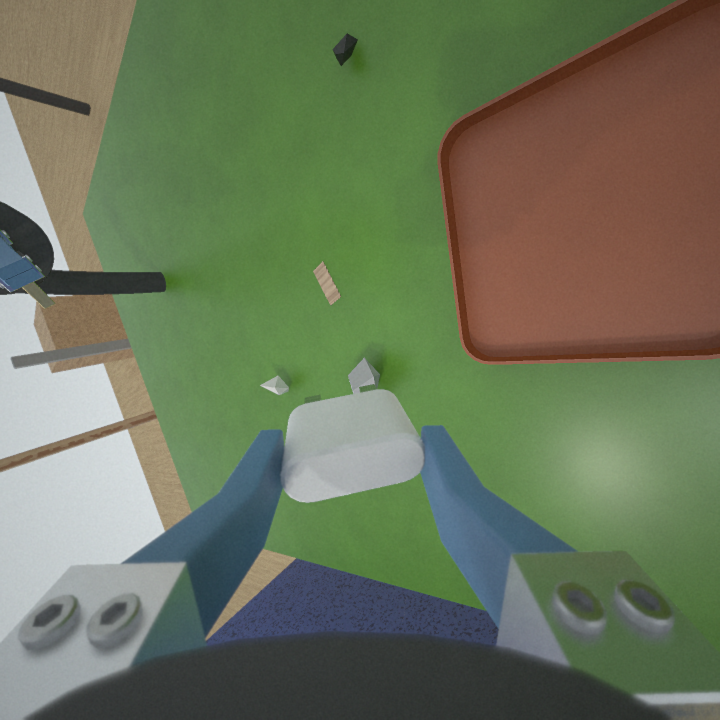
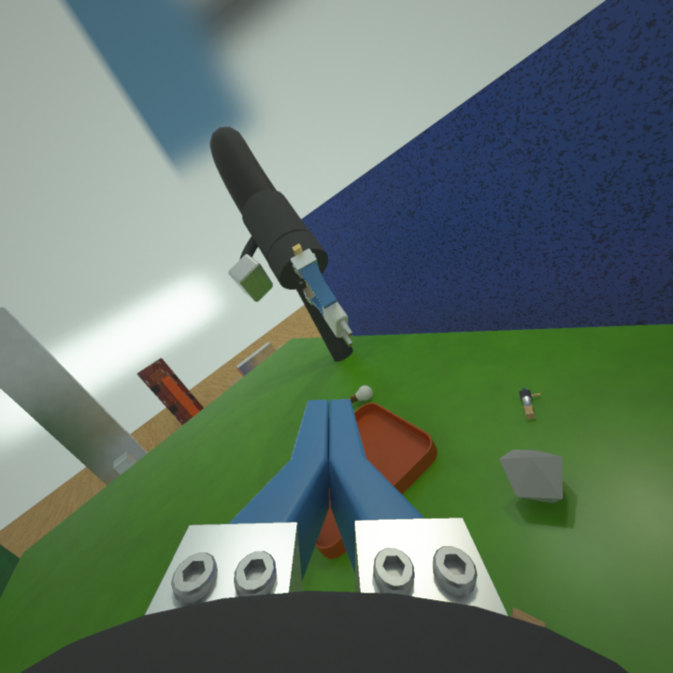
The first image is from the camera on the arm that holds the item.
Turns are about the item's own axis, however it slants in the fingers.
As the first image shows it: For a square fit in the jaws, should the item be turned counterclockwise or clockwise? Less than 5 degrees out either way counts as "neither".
Clockwise

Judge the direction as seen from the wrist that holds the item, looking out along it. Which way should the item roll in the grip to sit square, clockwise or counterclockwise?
Clockwise

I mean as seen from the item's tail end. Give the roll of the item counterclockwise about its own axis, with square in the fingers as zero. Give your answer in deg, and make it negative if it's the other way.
7.3
